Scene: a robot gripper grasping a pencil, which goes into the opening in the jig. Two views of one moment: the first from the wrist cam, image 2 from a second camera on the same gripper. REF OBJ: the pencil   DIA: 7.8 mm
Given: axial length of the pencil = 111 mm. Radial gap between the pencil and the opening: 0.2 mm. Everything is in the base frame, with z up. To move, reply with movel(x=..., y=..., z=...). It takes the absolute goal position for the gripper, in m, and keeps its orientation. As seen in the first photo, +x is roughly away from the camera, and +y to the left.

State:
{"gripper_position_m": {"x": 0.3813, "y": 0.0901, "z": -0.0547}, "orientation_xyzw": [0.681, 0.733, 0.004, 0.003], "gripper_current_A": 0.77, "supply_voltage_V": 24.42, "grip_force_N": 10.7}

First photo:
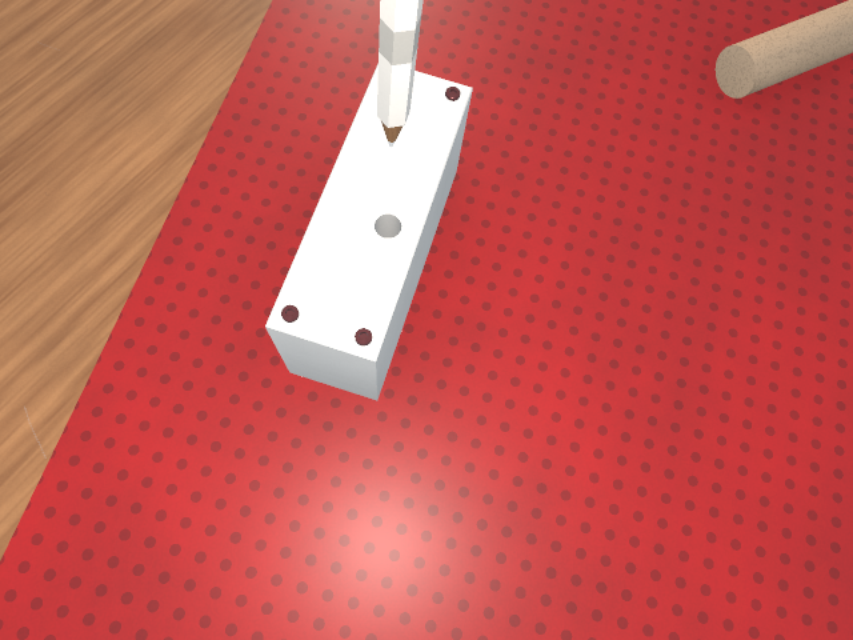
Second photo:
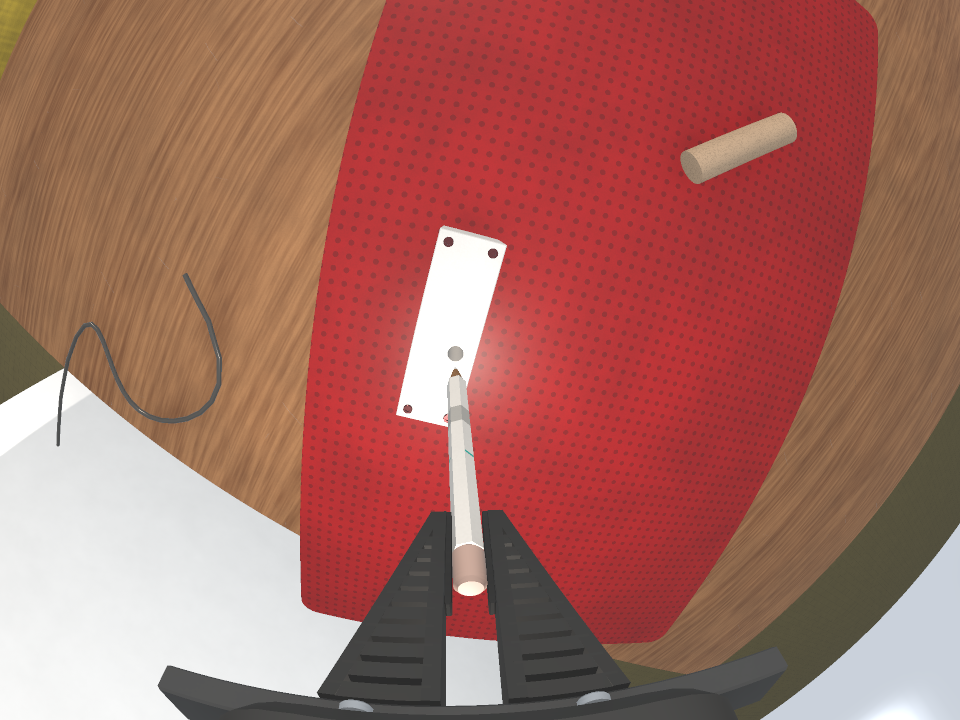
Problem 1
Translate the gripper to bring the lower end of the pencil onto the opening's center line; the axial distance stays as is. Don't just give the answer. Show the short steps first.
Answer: Now at {"x": 0.3813, "y": 0.0901, "z": -0.0547}
Move by {"x": -0.0048, "y": -0.0001, "z": 0.0000}
x: 0.3813 - 0.0048 = 0.3765
y: 0.0901 - 0.0001 = 0.0900
z: -0.0547 + 0.0000 = -0.0547
Answer: movel(x=0.3765, y=0.0900, z=-0.0547)
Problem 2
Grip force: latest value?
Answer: 10.7 N
